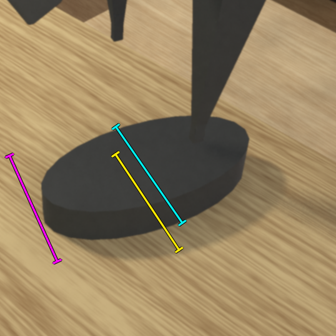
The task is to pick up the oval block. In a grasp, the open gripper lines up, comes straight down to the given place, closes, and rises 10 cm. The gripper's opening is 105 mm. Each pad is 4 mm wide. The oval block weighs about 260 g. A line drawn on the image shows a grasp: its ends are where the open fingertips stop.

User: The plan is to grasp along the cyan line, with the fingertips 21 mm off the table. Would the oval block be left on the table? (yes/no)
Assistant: no
